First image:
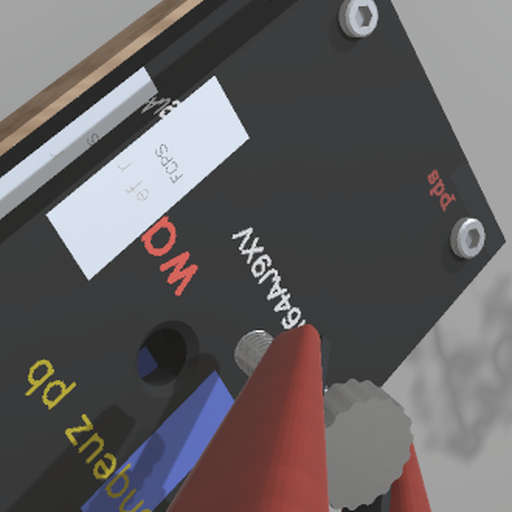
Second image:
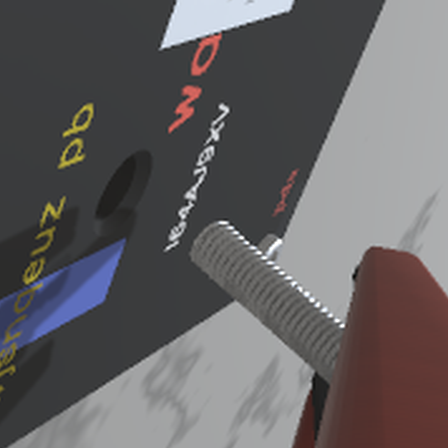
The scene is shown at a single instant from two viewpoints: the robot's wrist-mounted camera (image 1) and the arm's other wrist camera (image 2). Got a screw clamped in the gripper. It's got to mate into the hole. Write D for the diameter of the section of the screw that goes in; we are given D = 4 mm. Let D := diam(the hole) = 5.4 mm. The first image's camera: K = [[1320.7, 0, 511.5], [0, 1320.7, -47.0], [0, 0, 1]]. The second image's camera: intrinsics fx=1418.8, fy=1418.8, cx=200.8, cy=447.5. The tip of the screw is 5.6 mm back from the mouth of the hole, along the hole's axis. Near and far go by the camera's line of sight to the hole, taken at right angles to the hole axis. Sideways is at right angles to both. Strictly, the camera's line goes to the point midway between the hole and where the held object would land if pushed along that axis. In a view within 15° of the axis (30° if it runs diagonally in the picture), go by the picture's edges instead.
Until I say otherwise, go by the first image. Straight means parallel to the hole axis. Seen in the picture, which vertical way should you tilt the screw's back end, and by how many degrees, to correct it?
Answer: Up, 14°
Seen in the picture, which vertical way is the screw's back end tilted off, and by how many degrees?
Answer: Down, 14°
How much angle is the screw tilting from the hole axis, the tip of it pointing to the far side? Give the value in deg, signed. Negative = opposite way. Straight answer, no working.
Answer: 6
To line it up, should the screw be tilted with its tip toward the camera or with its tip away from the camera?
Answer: Tilt it 6° with its tip toward the camera.
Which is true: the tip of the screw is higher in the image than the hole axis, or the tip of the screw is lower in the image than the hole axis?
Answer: higher
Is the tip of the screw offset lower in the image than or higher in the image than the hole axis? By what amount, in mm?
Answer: higher, 3.2 mm
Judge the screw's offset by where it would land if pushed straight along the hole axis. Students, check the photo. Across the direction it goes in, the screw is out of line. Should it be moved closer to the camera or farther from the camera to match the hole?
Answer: Closer
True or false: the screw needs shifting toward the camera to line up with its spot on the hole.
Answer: True
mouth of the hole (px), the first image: [167, 358]
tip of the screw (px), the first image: [253, 349]
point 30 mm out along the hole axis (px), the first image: [381, 433]
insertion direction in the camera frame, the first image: [-0.74, 0.01, 0.68]
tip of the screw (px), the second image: [208, 241]
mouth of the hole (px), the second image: [123, 193]
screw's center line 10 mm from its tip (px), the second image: [298, 320]
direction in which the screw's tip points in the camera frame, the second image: [-0.65, -0.64, 0.41]
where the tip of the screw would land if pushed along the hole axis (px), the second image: [148, 205]
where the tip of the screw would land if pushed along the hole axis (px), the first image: [218, 338]
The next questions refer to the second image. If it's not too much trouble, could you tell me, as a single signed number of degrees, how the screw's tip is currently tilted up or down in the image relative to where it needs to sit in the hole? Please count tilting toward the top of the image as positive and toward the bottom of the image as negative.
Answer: +9°
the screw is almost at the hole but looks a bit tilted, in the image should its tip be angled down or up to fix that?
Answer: its tip should be angled down.
